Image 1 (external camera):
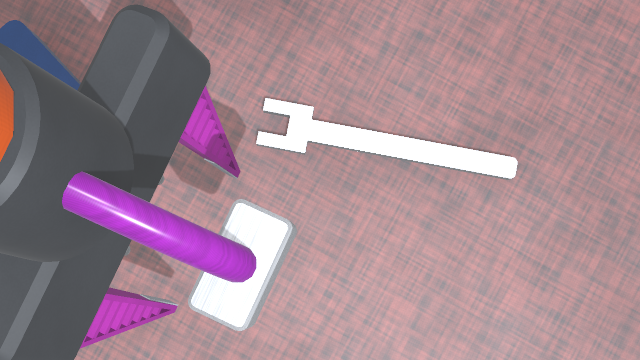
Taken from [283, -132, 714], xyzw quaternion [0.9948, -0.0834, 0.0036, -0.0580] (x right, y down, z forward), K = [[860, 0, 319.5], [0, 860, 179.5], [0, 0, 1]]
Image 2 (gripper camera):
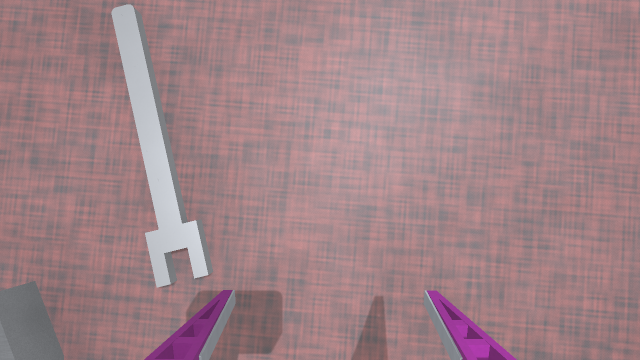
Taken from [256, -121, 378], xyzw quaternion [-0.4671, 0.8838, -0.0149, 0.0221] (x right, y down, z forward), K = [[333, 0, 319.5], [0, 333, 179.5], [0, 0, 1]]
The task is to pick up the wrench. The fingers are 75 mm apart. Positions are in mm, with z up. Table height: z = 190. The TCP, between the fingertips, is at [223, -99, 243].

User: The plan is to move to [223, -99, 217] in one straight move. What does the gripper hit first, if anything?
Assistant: Nothing

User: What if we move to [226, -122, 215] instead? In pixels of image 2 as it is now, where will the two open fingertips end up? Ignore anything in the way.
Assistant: [287, 245] and [442, 245]

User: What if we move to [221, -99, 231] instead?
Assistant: [244, 290] and [417, 290]
